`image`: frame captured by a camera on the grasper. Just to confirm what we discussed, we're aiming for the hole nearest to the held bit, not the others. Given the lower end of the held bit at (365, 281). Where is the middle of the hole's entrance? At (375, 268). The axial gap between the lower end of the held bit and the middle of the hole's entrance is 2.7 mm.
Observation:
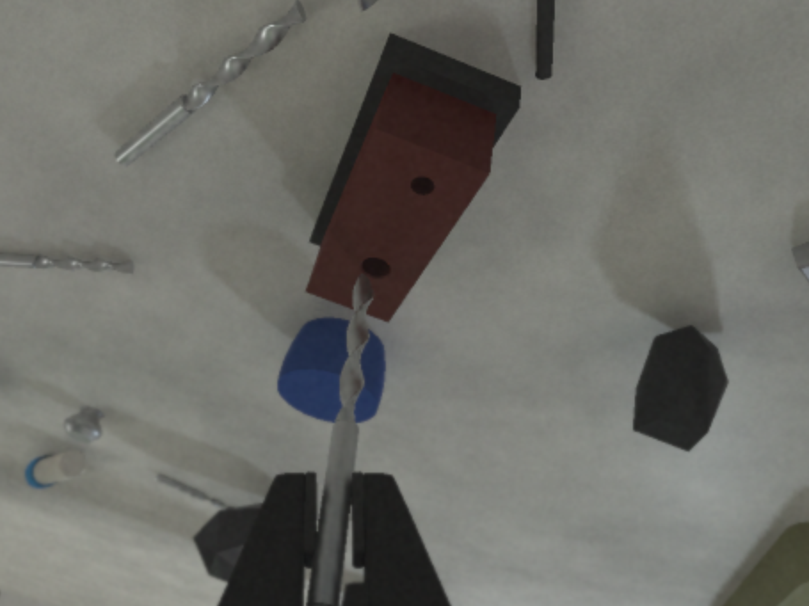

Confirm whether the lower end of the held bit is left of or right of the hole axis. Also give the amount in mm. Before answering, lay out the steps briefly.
Leading end at (365, 281), hole at (375, 268)
Gap along the axis ≈ 2.7 mm
Pushed straight in, it lands at (367, 273)
Its miss has a component of 6.8 px left
Scale that way ≈ 4.02 px/mm
Offset = 6.8 / 4.02 = 1.7 mm
Answer: 1.7 mm left

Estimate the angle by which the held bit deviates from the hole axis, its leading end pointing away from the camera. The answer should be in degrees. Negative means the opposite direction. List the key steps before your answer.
If it were straight, the held bit would be seen about 51° from end-on
It's seen about 43° from end-on
Its tail end leans 51 - 43 = 8° closer to the camera, so its leading end points farther from the camera
Answer: 8

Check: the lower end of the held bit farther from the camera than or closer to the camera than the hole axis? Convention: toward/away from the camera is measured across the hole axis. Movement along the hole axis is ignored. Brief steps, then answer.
Leading end at (365, 281), hole at (375, 268)
Gap along the axis ≈ 2.7 mm
Pushed straight in, it lands at (367, 273)
Its miss has a component of 6.7 px farther from the camera
Scale that way ≈ 2.58 px/mm
Offset = 6.7 / 2.58 = 2.6 mm
Answer: farther

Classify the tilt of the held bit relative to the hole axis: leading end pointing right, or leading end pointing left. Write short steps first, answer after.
Leading end at (365, 281)
50 mm back along its center line: (341, 461)
If it were straight, that would be at (315, 471)
The difference has a component of 22.8 px right
At about 5.19 px/mm, that's 22.8 / 5.19 = 4.4 mm
Its tail end leans asin(4.4 / 50) = 5° that way, so its leading end points left
Answer: left

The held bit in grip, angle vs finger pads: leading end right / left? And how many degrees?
7° right

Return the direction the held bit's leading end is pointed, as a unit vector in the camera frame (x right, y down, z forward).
[0.13, -0.69, 0.72]

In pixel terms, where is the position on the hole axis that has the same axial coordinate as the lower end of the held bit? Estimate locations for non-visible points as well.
(373, 276)
